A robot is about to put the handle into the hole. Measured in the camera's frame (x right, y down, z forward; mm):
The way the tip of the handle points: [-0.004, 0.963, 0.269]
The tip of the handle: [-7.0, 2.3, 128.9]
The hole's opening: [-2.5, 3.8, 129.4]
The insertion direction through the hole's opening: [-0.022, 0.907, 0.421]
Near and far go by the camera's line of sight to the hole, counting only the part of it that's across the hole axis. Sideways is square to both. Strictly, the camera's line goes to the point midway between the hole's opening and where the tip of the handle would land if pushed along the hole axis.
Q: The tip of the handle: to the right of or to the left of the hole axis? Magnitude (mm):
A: 4.6 mm left
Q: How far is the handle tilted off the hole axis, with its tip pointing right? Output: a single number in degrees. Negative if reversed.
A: 1
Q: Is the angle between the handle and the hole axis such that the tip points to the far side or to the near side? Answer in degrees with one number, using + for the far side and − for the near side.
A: -9
